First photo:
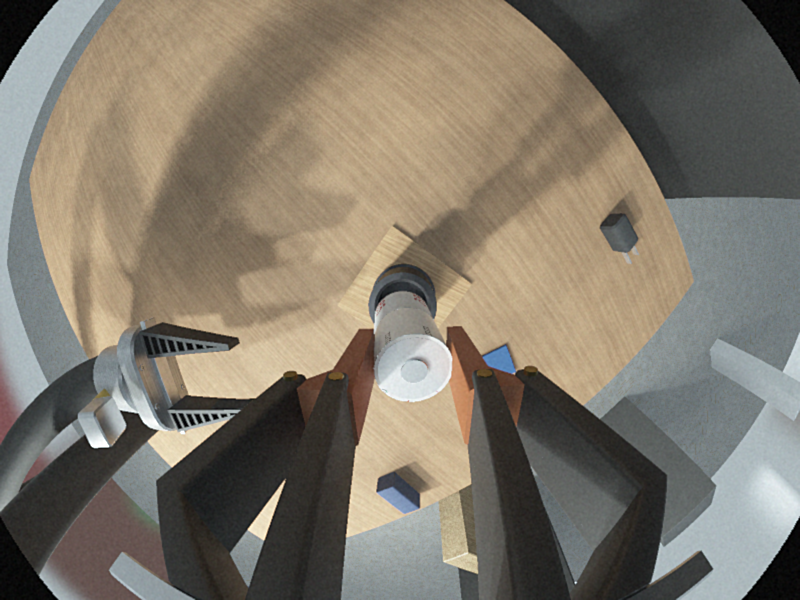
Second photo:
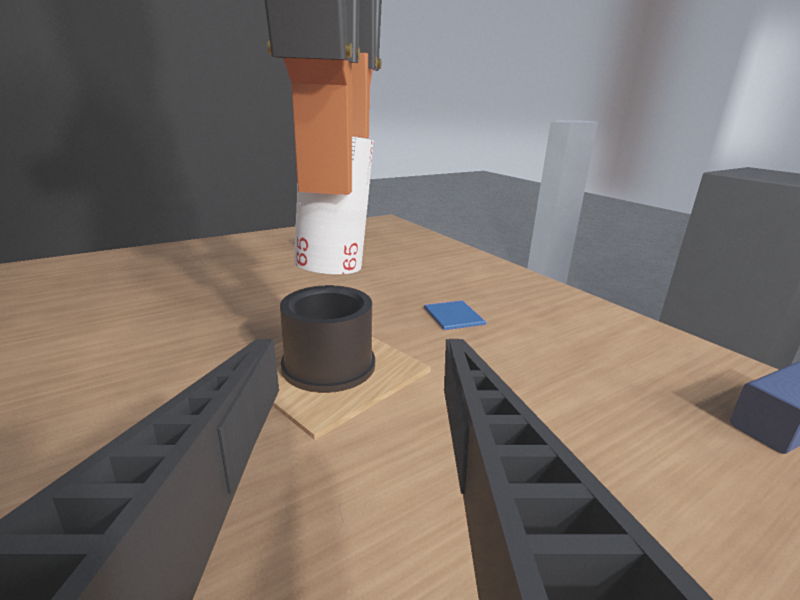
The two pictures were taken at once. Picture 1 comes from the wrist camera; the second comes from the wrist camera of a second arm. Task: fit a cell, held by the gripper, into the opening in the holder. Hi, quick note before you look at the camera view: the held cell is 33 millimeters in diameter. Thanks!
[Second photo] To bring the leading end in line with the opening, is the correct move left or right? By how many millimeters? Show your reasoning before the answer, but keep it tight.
Leading end at [327, 265], opening at [326, 302]
Gap along the axis ≈ 20.4 mm
Pushed straight in, it lands at [329, 302]
Its miss has a component of 2.2 px right
Scale that way ≈ 1.97 px/mm
Offset = 2.2 / 1.97 = 1.1 mm
Final answer: left, 1.1 mm
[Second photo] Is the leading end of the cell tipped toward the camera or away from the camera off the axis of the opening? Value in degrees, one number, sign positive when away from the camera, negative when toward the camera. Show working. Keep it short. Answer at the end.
Leading end at [327, 265]
30 mm back along its center line: [332, 204]
If it were straight, that would be at [325, 204]
The difference has a component of 1.2 px away from the camera
At about 0.47 px/mm, that's 1.2 / 0.47 = 2.6 mm
Its tail end leans asin(2.6 / 30) = 5° that way, so its leading end points toward the camera
Final answer: -5
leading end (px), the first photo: [402, 317]
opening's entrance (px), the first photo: [402, 307]
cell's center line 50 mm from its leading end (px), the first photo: [411, 357]
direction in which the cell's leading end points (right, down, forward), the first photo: [-0.07, -0.30, 0.95]
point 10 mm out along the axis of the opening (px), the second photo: [326, 284]
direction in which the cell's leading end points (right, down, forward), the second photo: [-0.12, 0.94, 0.32]
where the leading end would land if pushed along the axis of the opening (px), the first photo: [403, 308]
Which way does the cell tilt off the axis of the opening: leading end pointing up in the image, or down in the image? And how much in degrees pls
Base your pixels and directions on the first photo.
up, 4°
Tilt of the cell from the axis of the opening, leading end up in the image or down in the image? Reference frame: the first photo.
up
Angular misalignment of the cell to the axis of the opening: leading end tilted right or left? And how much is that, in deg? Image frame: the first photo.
left, 6°
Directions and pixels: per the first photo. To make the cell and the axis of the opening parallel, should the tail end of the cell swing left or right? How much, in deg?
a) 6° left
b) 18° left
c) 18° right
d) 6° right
a
